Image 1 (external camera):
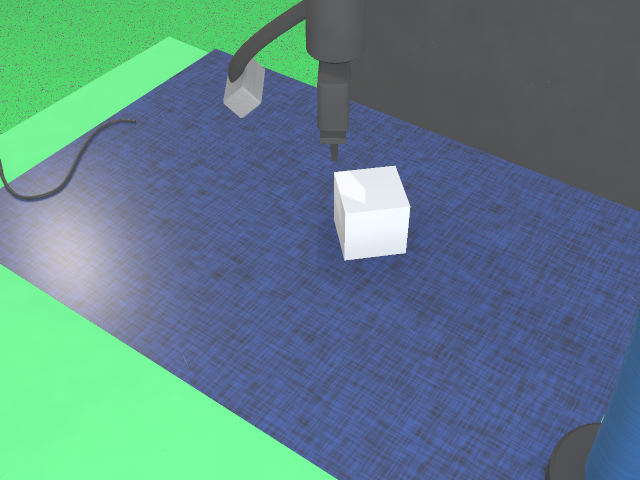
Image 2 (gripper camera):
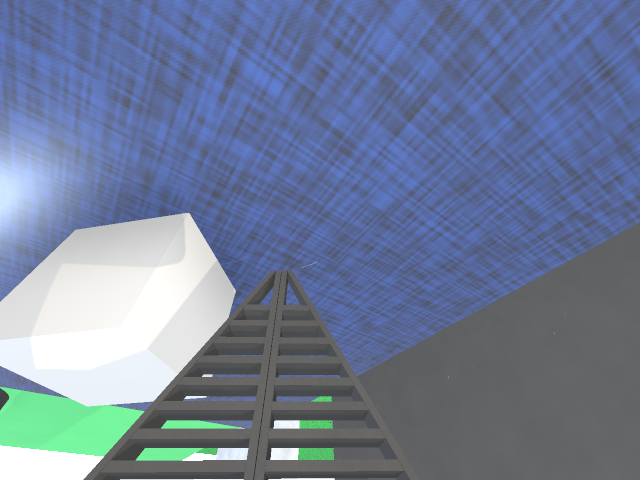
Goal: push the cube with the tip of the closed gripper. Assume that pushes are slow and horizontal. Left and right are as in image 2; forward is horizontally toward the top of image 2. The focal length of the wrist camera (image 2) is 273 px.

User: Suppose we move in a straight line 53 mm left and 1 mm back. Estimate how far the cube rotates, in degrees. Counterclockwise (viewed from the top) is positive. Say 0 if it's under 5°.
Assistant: 24

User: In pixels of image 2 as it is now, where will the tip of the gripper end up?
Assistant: (128, 279)

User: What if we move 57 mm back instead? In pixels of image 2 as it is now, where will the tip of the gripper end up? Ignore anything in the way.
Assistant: (293, 355)

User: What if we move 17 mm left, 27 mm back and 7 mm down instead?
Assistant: (248, 306)
